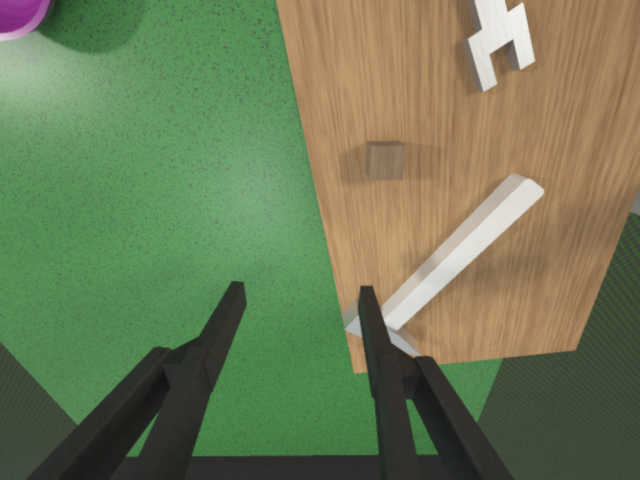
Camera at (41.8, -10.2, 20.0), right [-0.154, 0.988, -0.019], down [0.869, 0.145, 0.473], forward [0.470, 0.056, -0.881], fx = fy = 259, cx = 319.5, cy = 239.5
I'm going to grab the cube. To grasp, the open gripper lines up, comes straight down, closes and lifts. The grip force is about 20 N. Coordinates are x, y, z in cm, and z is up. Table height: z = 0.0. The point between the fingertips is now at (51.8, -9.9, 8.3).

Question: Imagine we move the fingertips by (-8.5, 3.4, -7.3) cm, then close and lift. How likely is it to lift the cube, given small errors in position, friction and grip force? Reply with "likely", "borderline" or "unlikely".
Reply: borderline

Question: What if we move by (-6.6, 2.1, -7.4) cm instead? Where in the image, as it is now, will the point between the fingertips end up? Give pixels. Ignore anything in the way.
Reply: (350, 160)

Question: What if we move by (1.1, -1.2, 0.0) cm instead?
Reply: (280, 307)
